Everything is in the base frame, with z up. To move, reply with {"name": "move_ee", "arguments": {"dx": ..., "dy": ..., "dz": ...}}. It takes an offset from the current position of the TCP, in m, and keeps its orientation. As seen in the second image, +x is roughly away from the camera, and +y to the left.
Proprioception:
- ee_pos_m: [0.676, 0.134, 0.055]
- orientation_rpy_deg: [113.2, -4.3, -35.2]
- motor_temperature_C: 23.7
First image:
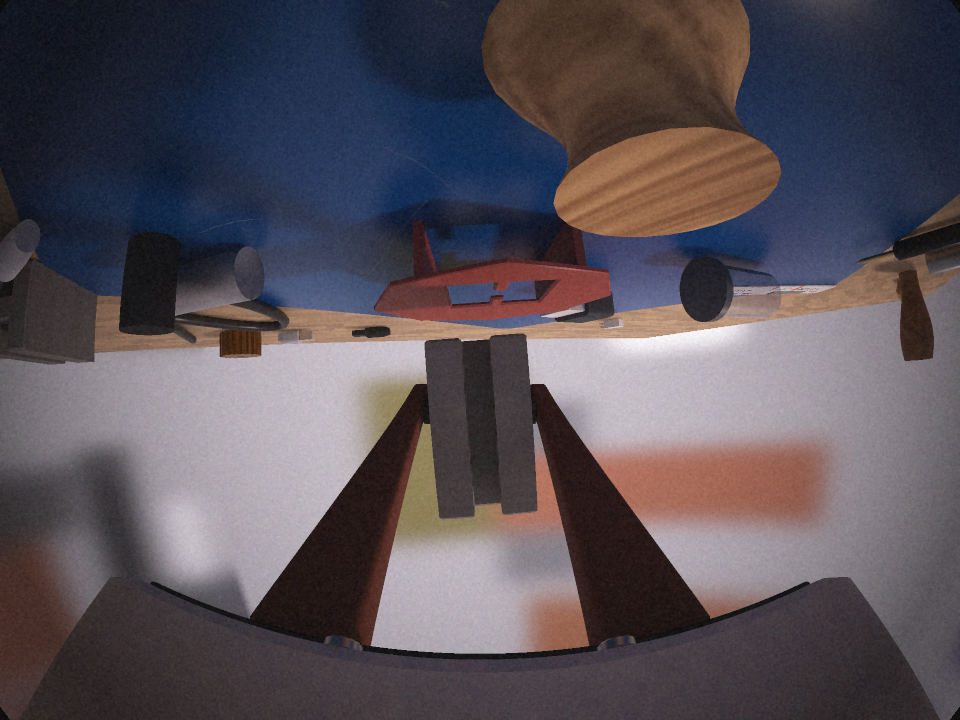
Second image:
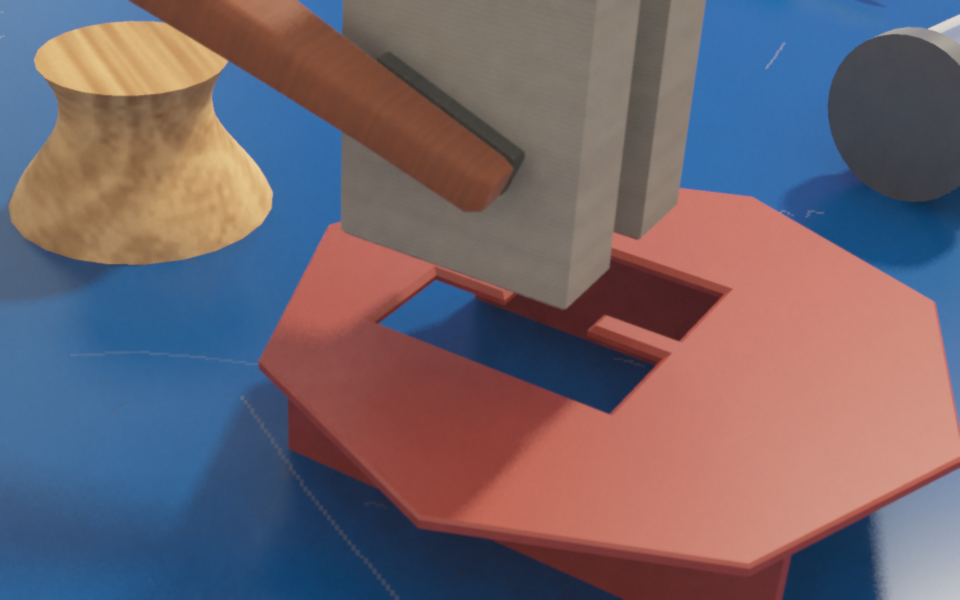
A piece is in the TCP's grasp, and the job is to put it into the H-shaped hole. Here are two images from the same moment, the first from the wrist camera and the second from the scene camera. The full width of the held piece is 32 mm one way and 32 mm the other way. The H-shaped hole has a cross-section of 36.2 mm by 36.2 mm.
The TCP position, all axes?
[0.676, 0.134, 0.055]

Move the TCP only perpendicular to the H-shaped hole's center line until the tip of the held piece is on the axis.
{"name": "move_ee", "arguments": {"dx": 0.007, "dy": -0.008, "dz": 0.000}}

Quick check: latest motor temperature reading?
23.7 C
